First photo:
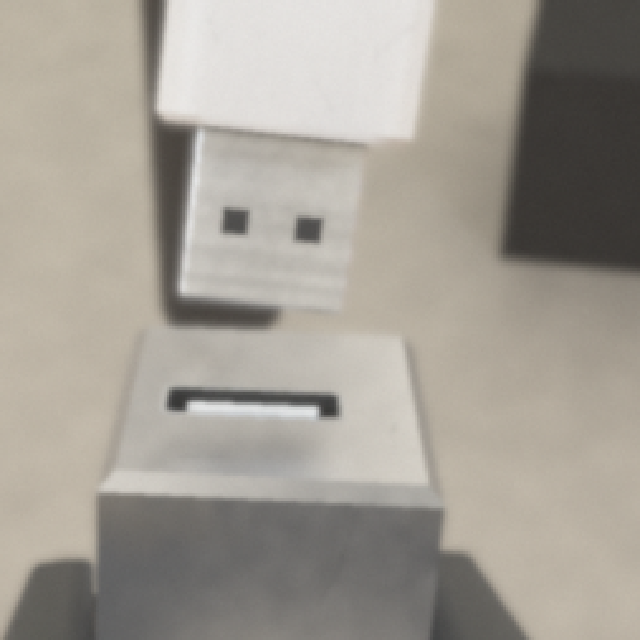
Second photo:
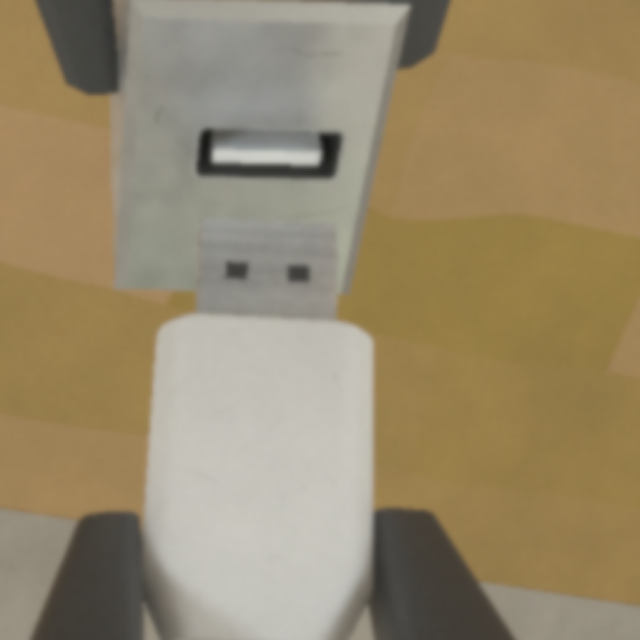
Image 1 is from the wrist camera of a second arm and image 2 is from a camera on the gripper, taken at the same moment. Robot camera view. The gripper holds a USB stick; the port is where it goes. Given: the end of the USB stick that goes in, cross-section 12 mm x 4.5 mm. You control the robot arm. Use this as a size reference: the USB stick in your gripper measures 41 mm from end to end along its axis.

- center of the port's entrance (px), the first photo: (252, 402)
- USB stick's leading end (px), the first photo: (259, 302)
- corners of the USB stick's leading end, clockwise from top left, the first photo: (179, 290), (337, 307), (343, 315), (179, 297)
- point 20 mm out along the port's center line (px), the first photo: (268, 125)
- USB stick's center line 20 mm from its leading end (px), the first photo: (297, 14)
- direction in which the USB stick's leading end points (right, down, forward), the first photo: [-0.10, 0.94, 0.31]
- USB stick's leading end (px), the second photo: (267, 235)
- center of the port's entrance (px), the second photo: (268, 154)
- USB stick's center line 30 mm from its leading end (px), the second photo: (256, 534)
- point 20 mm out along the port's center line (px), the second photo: (286, 308)
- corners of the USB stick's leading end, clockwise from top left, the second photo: (200, 215), (338, 222), (332, 254), (198, 247)
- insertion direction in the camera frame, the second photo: [-0.01, -0.79, 0.61]
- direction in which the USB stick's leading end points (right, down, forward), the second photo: [0.07, -0.90, 0.43]
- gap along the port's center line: 6.4 mm
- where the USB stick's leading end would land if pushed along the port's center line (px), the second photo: (262, 188)
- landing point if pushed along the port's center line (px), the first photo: (255, 384)

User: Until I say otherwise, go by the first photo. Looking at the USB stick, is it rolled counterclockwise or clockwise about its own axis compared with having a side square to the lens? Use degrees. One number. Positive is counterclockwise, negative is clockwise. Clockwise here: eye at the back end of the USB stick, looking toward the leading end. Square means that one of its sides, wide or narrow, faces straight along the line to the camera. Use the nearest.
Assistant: +3.7

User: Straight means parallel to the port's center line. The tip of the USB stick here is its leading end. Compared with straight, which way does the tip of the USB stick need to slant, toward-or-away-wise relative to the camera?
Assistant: Away from the camera

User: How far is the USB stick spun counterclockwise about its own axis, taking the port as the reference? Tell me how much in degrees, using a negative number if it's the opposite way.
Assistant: +2.7

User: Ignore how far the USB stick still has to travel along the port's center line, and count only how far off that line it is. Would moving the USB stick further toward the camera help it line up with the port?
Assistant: Yes

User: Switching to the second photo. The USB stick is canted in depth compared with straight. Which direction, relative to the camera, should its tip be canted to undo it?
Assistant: Away from the camera
